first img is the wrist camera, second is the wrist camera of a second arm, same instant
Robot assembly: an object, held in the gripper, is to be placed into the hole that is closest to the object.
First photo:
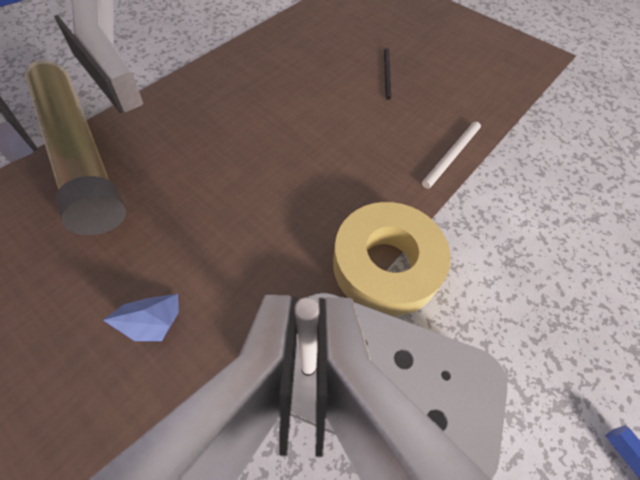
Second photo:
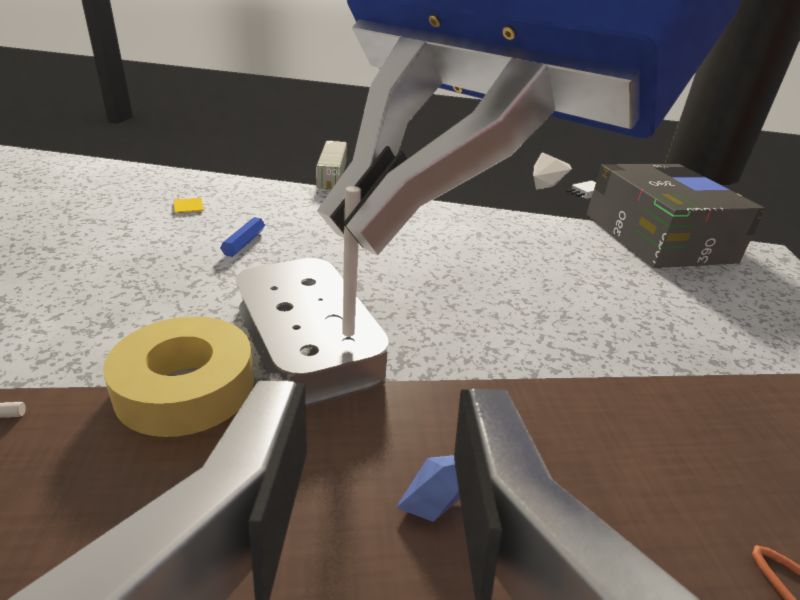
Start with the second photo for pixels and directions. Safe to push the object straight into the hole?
Yes. It's lined up and straight, so push it straight in.

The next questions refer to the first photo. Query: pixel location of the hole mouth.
(308, 368)

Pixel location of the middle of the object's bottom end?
(308, 366)

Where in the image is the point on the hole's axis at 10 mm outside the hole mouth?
(308, 362)

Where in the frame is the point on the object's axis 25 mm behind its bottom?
(307, 349)

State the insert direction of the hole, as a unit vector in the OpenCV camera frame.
[-0.03, 0.51, 0.86]

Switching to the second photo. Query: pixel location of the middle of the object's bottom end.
(348, 333)

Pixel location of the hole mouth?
(348, 340)

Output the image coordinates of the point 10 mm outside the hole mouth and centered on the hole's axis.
(348, 321)

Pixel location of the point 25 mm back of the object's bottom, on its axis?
(350, 281)

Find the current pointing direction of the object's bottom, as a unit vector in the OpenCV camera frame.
[-0.08, 0.83, 0.55]

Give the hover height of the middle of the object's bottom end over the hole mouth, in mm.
3.9

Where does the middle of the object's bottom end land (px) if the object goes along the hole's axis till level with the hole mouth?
(348, 340)

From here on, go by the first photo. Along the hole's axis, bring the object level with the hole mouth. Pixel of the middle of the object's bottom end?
(308, 368)
